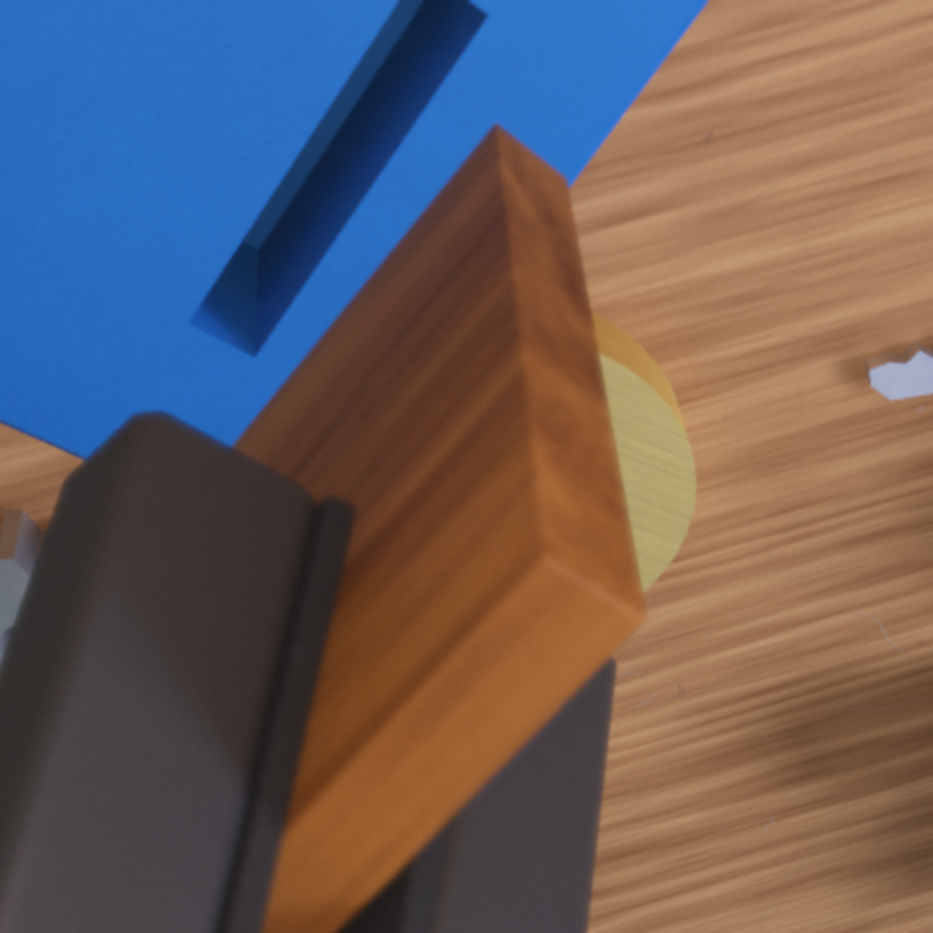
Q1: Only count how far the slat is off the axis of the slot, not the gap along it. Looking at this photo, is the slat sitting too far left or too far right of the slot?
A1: It's sitting too far right.
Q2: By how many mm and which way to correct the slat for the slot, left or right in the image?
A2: 2 mm left
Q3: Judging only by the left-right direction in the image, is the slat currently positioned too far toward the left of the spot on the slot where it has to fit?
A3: No
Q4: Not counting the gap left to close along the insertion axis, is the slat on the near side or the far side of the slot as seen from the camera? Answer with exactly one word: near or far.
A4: near
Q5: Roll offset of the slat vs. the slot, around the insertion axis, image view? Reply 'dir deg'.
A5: cw 4
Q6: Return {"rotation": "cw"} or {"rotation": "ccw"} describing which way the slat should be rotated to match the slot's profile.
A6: {"rotation": "ccw"}
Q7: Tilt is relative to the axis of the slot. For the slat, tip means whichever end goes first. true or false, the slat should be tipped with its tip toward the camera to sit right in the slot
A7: true
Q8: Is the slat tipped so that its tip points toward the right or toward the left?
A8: Its tip points toward the right.
